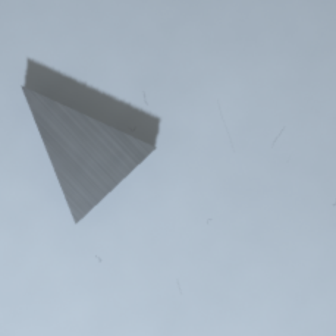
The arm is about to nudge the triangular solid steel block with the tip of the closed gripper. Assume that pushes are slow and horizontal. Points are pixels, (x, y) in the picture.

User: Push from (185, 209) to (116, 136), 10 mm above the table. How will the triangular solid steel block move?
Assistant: It slides, and turns counterclockwise by about 30° (seen from above).
